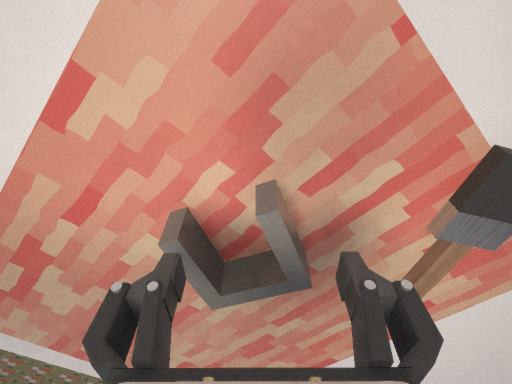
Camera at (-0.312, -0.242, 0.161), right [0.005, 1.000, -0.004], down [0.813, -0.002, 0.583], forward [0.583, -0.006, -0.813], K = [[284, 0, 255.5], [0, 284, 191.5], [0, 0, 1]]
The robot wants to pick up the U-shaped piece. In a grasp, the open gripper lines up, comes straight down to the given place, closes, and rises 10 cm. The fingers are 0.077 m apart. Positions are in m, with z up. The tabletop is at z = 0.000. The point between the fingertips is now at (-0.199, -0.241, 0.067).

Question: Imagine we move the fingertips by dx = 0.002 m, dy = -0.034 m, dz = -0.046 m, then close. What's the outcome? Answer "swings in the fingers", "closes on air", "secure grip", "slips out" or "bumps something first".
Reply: bumps something first
